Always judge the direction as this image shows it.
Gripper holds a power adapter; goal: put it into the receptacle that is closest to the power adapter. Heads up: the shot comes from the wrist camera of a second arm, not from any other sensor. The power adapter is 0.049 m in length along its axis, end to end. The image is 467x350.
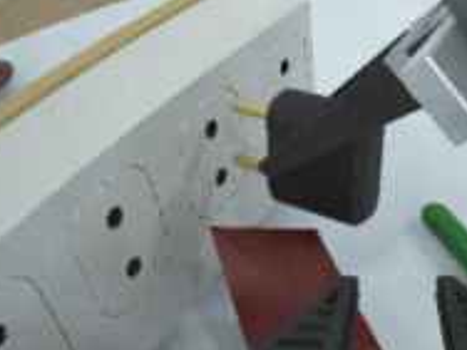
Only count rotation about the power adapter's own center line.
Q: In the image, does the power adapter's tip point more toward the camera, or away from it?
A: Away
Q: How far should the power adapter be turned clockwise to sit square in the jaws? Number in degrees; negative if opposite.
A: -9.8
